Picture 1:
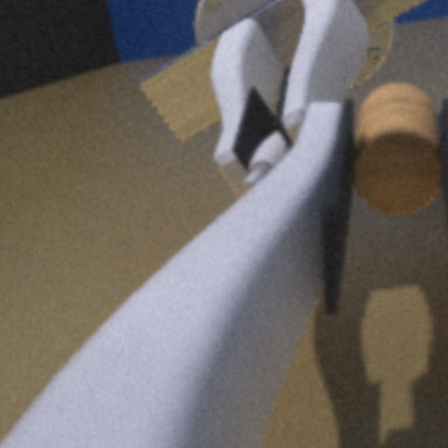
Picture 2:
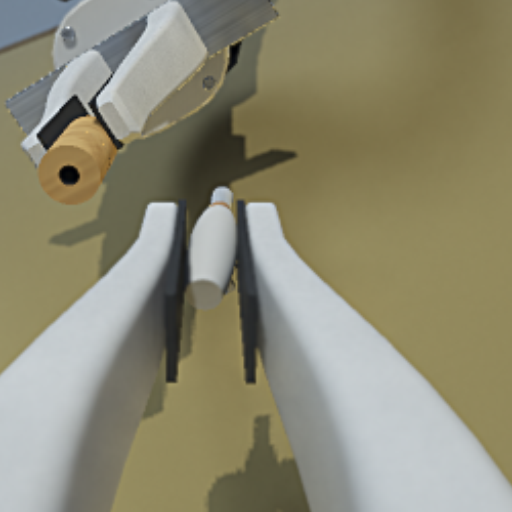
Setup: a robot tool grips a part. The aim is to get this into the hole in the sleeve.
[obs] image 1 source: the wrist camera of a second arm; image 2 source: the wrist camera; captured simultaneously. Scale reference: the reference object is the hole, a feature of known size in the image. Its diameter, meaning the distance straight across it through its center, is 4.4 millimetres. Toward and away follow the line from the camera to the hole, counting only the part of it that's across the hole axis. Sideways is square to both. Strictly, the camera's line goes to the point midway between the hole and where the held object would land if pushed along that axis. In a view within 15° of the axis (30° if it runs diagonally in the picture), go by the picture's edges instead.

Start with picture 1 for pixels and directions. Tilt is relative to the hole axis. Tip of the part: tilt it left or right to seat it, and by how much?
Right by 7°
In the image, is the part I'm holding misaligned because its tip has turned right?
No
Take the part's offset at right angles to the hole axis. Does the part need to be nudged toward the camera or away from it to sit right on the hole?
Toward it
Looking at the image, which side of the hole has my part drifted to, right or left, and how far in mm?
Left, 22.1 mm
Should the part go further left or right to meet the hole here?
right
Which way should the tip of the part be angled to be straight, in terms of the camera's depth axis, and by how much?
Away from the camera, 2°
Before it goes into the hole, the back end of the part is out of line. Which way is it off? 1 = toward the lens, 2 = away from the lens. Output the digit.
2
